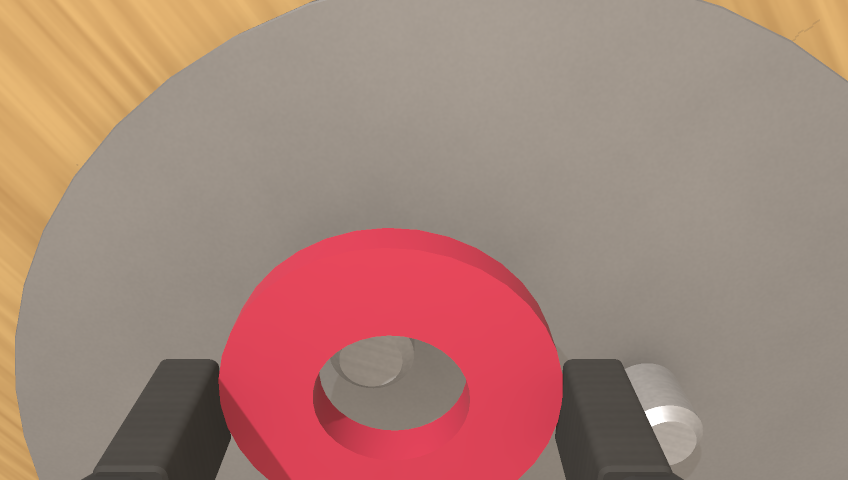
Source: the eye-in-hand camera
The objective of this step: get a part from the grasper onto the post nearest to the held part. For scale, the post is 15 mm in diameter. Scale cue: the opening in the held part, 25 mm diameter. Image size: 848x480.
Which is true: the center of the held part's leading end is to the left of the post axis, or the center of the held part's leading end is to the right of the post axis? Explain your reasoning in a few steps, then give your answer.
Leading end at (393,373), post at (370,361)
Gap along the axis ≈ 3.4 mm
Pushed straight on, it lands at (394,361)
Its miss has a component of 23.2 px to the right
Scale that way ≈ 5.76 px/mm
Offset = 23.2 / 5.76 = 4.0 mm
So: right
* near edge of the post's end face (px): (373,334)
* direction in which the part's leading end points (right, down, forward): [-0.01, -0.43, 0.90]
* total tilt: 0 degrees
